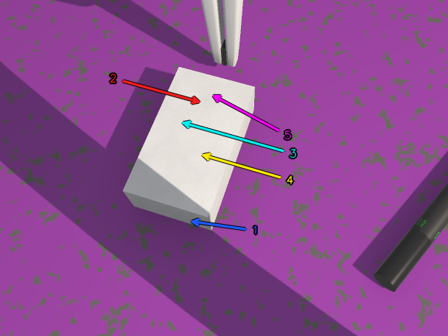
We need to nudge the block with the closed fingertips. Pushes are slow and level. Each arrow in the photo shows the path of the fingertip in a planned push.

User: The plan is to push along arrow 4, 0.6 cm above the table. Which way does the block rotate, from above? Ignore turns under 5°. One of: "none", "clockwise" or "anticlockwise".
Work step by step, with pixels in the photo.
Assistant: The push goes from (279, 177) to (203, 155).
In the photo, it goes mostly left.
The center of mass is at (194, 146). Projected to the push's height, it's at (196, 152).
The push's line passes through the center of mass.
Pushing left, through the center of mass, slides it with almost no turn.
Answer: none
